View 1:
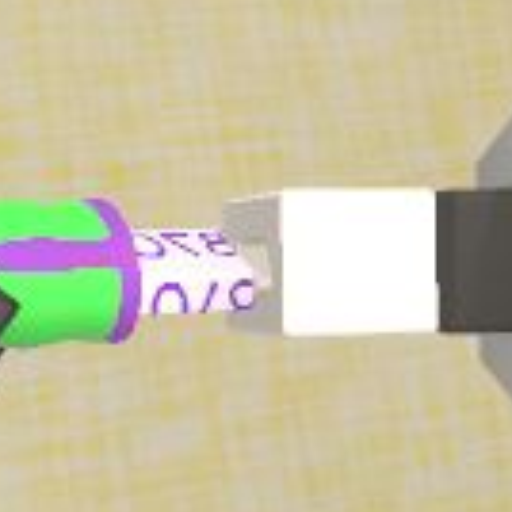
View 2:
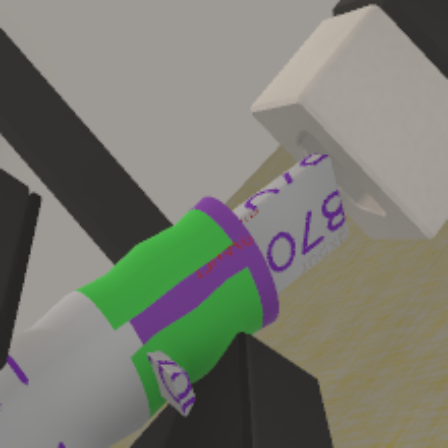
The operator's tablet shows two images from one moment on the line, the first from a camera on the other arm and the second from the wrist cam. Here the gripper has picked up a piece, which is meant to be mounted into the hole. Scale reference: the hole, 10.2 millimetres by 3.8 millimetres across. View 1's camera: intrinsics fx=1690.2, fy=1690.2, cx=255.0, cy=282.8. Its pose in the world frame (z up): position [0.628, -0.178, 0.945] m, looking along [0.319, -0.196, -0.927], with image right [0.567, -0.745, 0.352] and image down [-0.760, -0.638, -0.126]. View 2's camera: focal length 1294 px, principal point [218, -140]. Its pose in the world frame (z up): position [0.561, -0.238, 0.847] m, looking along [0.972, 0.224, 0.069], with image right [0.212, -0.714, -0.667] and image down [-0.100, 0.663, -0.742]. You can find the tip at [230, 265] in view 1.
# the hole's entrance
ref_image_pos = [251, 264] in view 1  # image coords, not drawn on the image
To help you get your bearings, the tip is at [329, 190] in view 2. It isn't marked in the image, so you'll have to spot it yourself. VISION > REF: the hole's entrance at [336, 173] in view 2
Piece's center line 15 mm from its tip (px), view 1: [45, 272]
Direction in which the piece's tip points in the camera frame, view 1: [0.86, -0.04, 0.51]
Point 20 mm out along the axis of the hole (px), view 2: [191, 362]
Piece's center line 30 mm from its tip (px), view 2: [39, 409]
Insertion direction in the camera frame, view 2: [0.62, -0.64, 0.46]
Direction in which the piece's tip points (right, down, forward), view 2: [0.76, -0.42, 0.49]
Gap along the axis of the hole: 1.5 mm
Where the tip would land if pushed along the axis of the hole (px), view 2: [339, 177]
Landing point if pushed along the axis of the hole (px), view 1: [250, 264]

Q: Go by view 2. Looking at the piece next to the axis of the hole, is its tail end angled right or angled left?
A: Left

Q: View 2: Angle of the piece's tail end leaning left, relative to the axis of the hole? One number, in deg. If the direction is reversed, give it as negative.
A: 13.6

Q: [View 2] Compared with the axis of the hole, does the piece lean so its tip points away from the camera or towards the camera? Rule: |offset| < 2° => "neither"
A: Away

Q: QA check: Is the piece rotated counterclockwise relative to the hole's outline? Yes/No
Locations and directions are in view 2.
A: No

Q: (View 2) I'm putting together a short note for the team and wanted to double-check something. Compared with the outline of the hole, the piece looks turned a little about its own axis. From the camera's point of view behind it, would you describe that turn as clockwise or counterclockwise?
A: Clockwise
